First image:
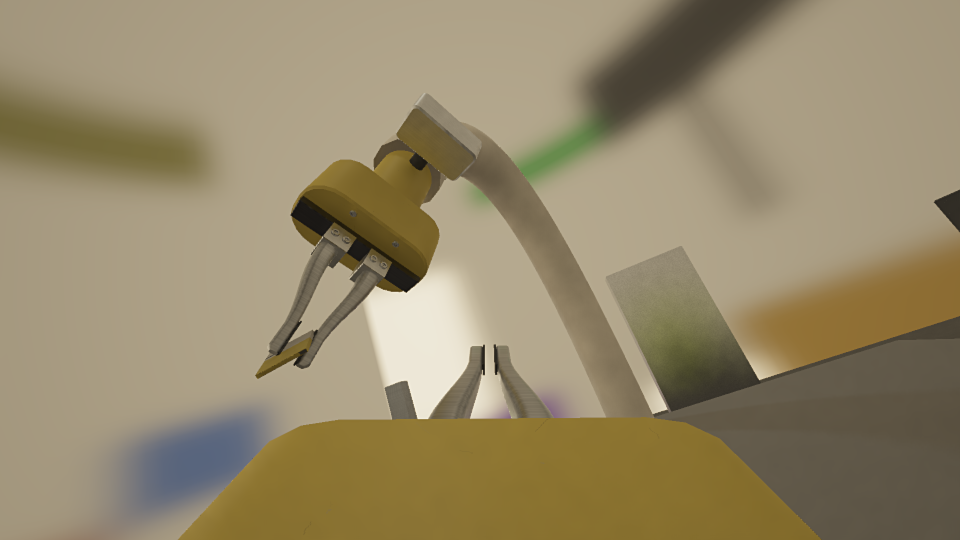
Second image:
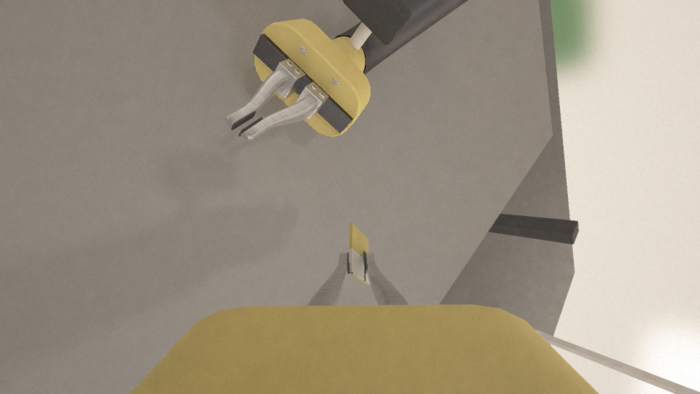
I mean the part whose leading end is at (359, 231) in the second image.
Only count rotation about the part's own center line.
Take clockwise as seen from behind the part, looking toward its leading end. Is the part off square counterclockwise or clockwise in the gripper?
Counterclockwise
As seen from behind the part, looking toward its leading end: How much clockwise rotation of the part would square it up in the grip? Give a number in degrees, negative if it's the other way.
27
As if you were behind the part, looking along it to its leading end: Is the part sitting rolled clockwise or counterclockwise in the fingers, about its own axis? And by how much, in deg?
Counterclockwise, 27°
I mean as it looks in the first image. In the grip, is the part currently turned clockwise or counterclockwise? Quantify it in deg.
Clockwise, 27°
